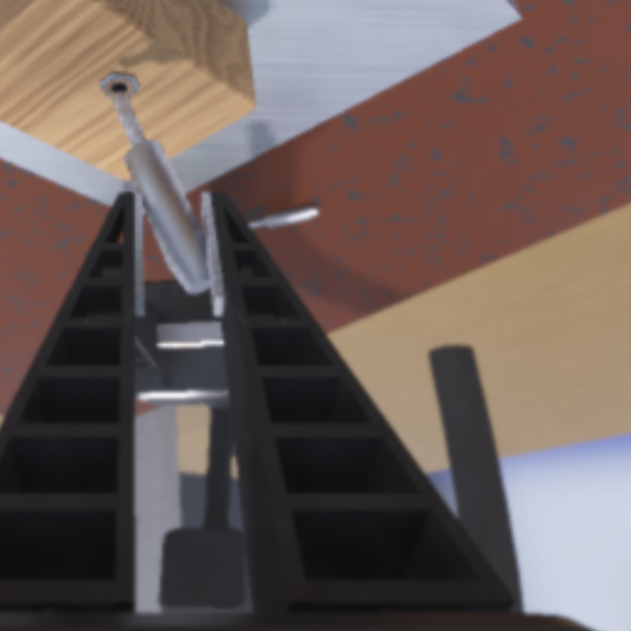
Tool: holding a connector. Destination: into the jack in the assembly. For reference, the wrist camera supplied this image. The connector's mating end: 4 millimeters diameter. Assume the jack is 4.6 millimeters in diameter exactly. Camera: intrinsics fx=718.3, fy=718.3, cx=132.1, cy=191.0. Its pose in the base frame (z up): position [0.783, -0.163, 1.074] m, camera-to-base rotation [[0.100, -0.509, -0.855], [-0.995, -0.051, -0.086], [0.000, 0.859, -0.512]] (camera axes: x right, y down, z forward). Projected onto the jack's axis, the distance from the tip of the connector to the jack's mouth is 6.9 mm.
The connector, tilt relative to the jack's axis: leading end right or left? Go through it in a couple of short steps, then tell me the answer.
Leading end at [118, 95]
50 mm back along its center line: [194, 270]
If it were straight, that would be at [115, 282]
The difference has a component of 79.2 px right
At about 4.68 px/mm, that's 79.2 / 4.68 = 16.9 mm
Its rear end leans asin(16.9 / 50) = 20° that way, so its leading end points left
So: left

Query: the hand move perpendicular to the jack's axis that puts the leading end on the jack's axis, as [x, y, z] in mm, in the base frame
[-5.5, -0.7, 0.0]

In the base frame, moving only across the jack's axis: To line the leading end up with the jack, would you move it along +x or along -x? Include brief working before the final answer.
Move right ≈ 0.3 mm, along [0.08, -1.00, 0.00]
Move farther from the camera ≈ 5.5 mm, along [-1.00, -0.08, 0.00]
x: 0.3 × 0.08 + 5.5 × -1.0 = -5.5 mm
So: -x

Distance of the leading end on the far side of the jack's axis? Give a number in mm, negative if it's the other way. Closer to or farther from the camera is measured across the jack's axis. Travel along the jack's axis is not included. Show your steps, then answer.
Leading end at [118, 95], jack at [119, 88]
Gap along the axis ≈ 6.9 mm
Pushed straight in, it lands at [118, 74]
Its miss has a component of 13.9 px closer to the camera
Scale that way ≈ 2.51 px/mm
Offset = 13.9 / 2.51 = 5.5 mm
So: -5.5

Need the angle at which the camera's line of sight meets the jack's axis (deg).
51°

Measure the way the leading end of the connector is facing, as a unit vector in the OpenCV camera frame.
[-0.34, -0.81, 0.47]
